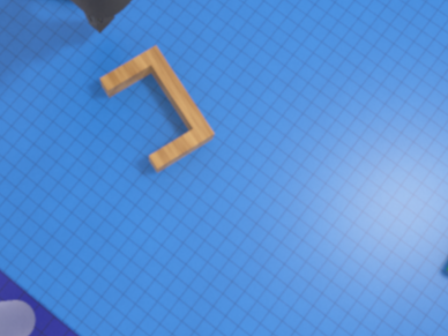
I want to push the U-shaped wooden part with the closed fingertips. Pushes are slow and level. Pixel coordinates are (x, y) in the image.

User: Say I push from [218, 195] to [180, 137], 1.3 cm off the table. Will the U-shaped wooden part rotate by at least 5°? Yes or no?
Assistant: No

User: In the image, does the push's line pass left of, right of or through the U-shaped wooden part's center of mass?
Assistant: Through it

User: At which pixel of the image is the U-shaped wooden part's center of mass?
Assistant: [164, 104]

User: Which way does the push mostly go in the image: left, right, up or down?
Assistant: up
